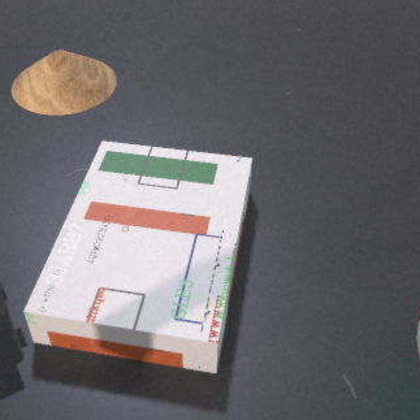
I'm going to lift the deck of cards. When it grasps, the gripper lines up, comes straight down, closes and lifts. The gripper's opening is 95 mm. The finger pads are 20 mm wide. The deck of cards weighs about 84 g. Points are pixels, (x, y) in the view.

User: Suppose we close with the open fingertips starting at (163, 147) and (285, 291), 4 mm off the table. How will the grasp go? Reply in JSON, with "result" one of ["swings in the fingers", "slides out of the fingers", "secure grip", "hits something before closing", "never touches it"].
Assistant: {"result": "slides out of the fingers"}
